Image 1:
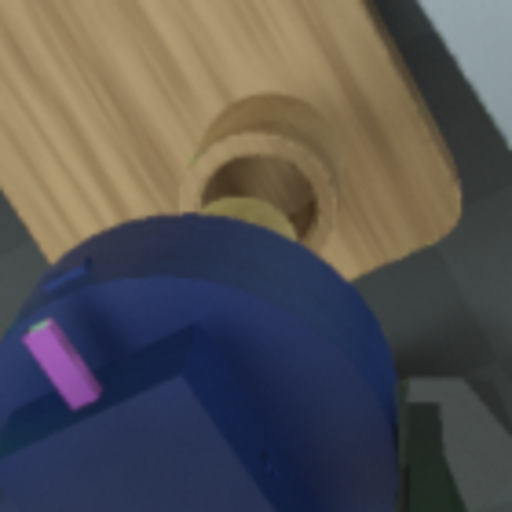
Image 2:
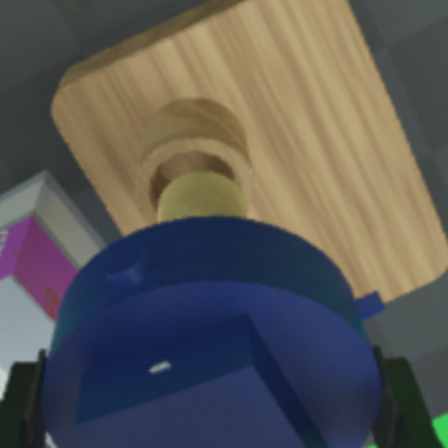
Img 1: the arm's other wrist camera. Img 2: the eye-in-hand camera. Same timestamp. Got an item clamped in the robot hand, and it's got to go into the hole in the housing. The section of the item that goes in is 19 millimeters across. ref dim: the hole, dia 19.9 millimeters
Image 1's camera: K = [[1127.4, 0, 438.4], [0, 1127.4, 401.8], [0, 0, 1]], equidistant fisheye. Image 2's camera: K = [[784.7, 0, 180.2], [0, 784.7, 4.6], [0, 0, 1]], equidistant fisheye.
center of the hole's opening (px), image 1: (256, 210)
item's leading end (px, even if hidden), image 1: (242, 248)
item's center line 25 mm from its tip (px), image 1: (221, 319)
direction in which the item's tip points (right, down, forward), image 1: [-0.03, -0.53, 0.85]
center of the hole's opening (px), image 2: (195, 191)
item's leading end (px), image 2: (202, 207)
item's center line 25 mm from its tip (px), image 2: (205, 272)
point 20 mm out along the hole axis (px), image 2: (196, 237)
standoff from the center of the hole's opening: 11 mm
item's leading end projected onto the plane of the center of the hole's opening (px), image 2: (200, 183)
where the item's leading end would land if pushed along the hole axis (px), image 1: (249, 221)

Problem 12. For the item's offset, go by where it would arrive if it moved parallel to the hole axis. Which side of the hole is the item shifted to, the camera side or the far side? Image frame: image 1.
The far side, 2 mm.

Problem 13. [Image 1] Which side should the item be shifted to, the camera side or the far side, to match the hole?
The camera side, 2 mm.
